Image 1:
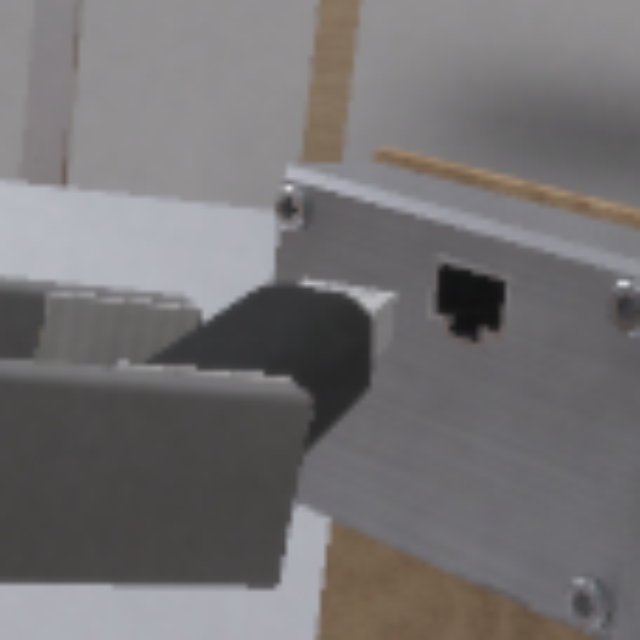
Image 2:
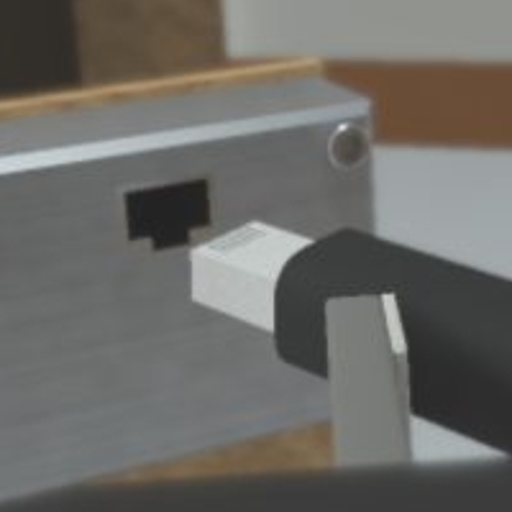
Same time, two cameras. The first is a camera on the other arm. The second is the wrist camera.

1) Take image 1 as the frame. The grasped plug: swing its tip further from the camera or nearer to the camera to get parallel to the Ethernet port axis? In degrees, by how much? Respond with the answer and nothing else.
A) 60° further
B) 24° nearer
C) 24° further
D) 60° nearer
B
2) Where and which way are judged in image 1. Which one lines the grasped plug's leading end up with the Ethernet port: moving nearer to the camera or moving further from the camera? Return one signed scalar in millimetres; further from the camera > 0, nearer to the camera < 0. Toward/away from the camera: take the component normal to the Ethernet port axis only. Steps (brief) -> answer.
Image 1: tip at [350, 310], Ethernet port at [469, 297]
Image 2: tip at [223, 259], Ethernet port at [168, 209]
Let g be the gap along the axis, d the offset away from image 1's camera, and s the offset downward in image 1
s ≈ 0.1 mm
In image 1 it looks 15.2 mm out along the axis: 0.66 g + 0.75 d = 15.2
In image 2 it looks 0.1 mm across the axis (down is positive): 0.92 d + 0.38 s = 0.1
Solving: g = 23.0 mm, d = 0.1 mm
So: -0.1
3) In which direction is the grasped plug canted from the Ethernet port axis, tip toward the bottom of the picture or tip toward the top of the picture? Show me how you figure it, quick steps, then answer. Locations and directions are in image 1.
Tip at [350, 310]
20 mm back along its center line: [293, 356]
If it were straight, that would be at [228, 323]
The difference has a component of 39.0 px toward the bottom of the picture
At about 8.6 px/mm, that's 39.0 / 8.6 = 4.5 mm
Its back end leans asin(4.5 / 20) = 13° that way, so its tip points toward the top of the picture
So: up
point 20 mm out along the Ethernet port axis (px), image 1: [366, 308]
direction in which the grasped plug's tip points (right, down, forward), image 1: [0.24, -0.23, 0.94]
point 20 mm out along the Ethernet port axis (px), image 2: [215, 251]
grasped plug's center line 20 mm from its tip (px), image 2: [350, 305]
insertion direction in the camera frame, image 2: [-0.40, -0.23, 0.89]
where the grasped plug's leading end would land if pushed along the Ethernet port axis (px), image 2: [167, 210]
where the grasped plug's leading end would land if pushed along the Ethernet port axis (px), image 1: [469, 297]
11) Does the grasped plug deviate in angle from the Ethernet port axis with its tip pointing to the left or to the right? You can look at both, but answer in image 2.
left
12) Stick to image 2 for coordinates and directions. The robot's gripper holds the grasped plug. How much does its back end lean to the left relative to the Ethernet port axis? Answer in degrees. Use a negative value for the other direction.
-27
